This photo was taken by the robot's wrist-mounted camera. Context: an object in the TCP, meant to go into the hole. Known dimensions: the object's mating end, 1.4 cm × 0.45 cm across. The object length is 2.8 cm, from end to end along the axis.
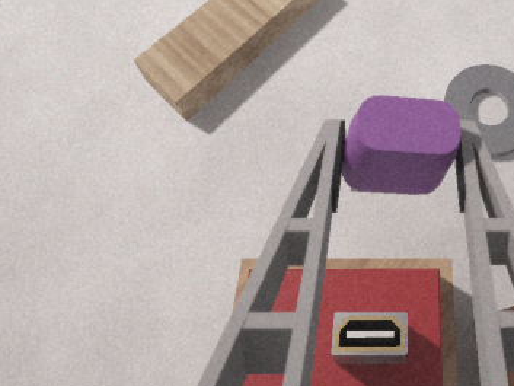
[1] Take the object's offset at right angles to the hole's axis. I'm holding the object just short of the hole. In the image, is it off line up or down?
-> up
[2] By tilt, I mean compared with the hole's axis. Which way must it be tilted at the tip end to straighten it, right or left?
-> right
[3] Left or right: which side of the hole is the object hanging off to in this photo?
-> right
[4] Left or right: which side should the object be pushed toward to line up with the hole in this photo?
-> left
